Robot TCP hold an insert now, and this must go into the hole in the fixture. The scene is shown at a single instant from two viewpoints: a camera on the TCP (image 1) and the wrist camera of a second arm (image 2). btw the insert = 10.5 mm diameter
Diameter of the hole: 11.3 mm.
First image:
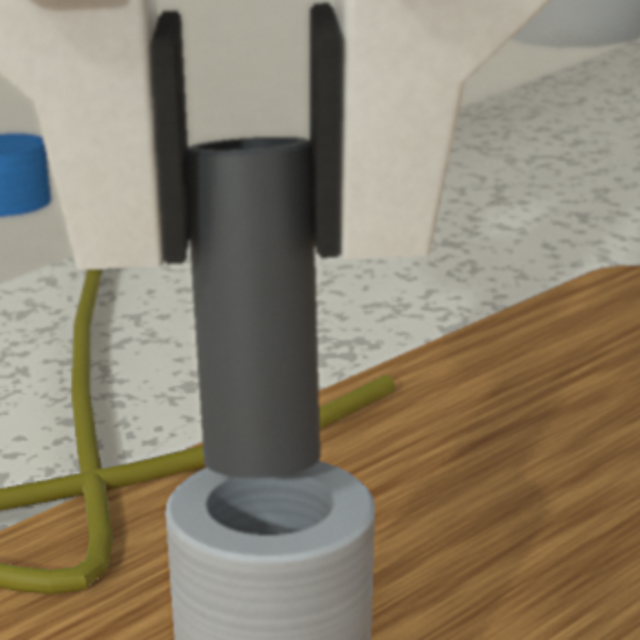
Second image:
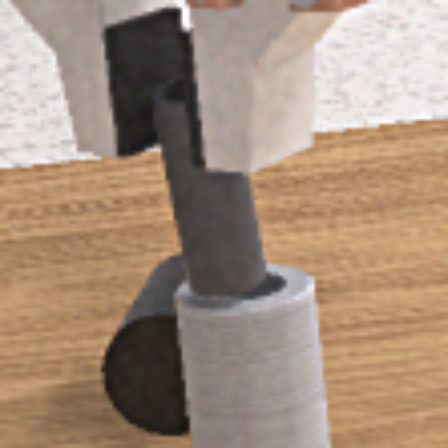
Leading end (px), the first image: (262, 457)
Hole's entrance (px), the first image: (269, 502)
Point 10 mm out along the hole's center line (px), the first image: (267, 398)
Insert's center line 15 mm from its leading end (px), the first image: (254, 290)
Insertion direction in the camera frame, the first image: [0.05, 0.85, 0.53]
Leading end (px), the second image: (227, 278)
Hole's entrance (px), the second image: (244, 286)
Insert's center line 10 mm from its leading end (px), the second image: (214, 209)
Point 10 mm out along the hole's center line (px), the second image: (236, 214)
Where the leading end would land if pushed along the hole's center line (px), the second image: (229, 295)
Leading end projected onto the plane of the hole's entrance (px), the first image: (262, 481)
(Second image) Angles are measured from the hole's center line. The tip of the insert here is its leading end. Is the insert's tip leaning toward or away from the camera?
It's leaning away from the camera.
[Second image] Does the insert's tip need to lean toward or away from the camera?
It needs to lean toward the camera.
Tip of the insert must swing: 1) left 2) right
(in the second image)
1
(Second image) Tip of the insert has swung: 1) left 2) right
2
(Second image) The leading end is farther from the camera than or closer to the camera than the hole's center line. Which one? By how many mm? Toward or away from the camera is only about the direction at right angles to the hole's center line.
3.2 mm closer
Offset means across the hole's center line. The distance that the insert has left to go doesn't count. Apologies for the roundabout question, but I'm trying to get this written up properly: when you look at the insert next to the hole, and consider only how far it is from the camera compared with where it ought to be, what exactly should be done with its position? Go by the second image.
Move it farther from the camera
